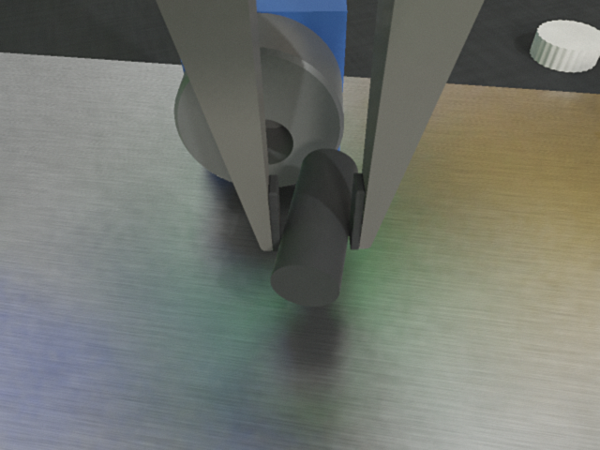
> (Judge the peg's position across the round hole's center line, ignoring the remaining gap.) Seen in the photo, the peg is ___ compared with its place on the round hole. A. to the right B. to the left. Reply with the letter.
A
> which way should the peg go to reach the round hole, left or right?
left
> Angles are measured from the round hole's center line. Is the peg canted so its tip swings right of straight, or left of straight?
Right
